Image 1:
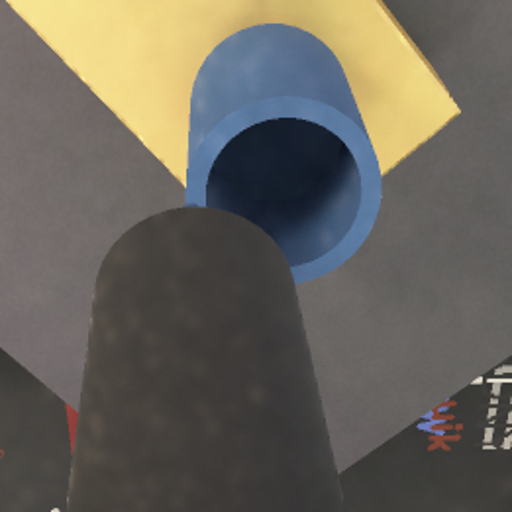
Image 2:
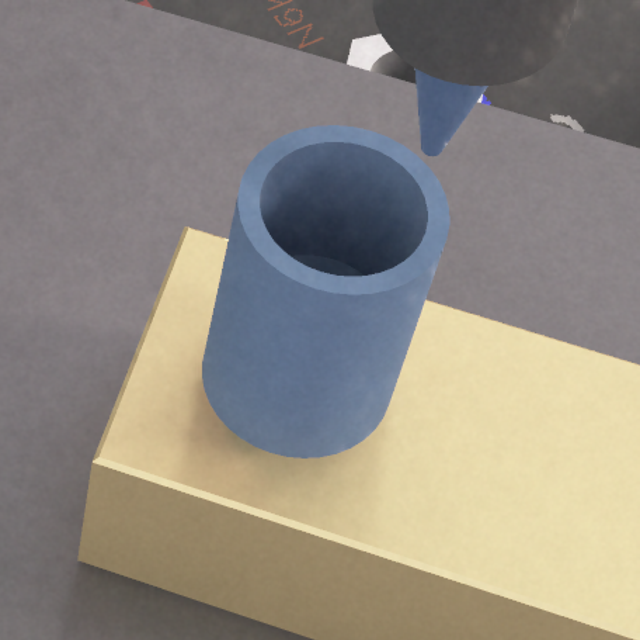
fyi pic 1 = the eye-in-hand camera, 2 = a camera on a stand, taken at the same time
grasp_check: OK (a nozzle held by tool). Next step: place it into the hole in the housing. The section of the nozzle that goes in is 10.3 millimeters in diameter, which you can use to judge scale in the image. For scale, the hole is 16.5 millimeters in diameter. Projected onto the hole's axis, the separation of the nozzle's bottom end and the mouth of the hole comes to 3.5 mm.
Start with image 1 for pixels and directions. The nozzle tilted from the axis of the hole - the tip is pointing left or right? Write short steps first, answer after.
Tip at (190, 212)
30 mm back along its center line: (197, 359)
If it were straight, that would be at (185, 359)
The difference has a component of 12.7 px right
At about 12.6 px/mm, that's 12.7 / 12.6 = 1.0 mm
Its rear end leans asin(1.0 / 30) = 2° that way, so its tip points left
Answer: left
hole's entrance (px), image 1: (283, 195)
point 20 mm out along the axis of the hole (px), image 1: (296, 279)
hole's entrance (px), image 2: (343, 207)
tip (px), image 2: (431, 148)
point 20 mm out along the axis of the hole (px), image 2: (380, 74)
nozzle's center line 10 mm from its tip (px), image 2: (450, 82)
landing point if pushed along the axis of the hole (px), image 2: (424, 170)
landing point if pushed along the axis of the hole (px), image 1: (191, 199)
